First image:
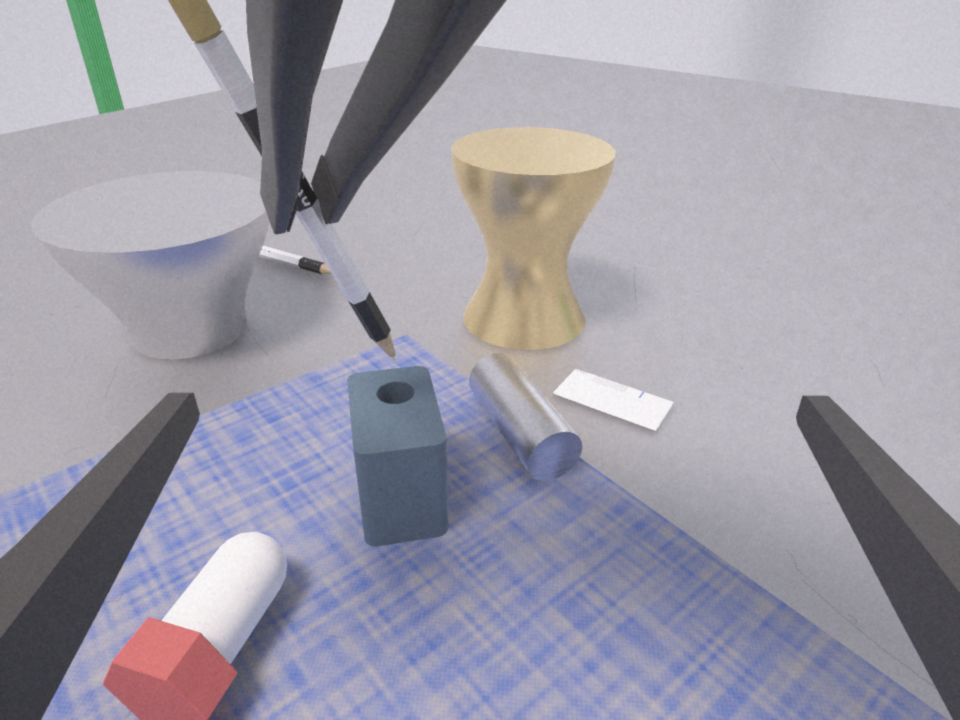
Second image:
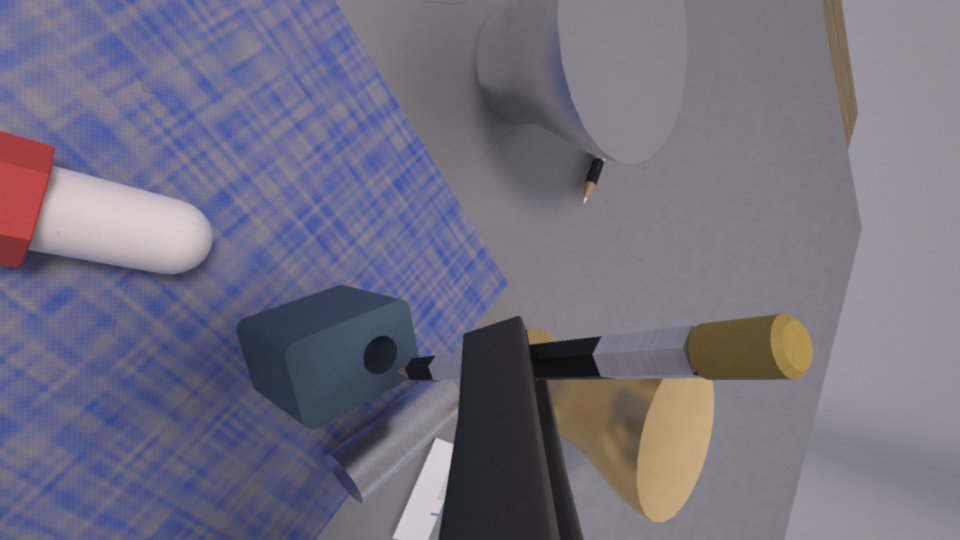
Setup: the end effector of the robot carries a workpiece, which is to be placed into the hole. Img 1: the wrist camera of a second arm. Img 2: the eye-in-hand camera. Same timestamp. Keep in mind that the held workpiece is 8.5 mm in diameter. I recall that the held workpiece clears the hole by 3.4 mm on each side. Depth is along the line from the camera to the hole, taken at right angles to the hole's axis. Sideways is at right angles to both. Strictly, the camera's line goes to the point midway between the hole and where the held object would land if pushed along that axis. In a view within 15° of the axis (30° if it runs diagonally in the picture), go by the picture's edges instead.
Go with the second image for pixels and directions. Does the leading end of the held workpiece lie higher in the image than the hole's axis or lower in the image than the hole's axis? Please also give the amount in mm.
Lower, 2.6 mm
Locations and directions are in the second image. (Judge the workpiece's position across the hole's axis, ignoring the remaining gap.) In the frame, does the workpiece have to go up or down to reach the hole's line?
It has to go up in the frame.
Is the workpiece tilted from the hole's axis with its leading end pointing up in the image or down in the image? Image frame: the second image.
Down
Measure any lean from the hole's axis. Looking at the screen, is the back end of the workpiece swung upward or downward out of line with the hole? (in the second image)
upward
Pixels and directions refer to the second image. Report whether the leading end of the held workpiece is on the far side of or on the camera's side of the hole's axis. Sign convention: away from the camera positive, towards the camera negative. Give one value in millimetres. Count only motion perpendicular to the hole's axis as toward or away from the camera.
-1.3
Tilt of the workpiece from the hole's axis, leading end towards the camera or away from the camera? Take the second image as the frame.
Away
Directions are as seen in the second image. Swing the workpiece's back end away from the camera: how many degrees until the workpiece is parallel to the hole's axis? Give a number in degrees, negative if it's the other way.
+19.7
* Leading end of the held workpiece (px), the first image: [396, 361]
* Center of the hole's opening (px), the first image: [395, 392]
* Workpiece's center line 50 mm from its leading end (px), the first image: [340, 264]
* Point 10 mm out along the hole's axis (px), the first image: [394, 372]
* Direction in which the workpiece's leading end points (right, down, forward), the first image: [0.30, 0.66, 0.69]
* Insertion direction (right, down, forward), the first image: [-0.01, 0.83, 0.55]
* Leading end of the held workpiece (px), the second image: [399, 370]
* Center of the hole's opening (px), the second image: [380, 355]
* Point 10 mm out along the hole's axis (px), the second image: [395, 361]
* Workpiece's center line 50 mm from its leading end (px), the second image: [462, 366]
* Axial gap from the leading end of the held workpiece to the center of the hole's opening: 16.5 mm
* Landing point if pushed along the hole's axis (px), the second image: [375, 360]
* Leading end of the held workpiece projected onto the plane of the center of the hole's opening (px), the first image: [399, 395]
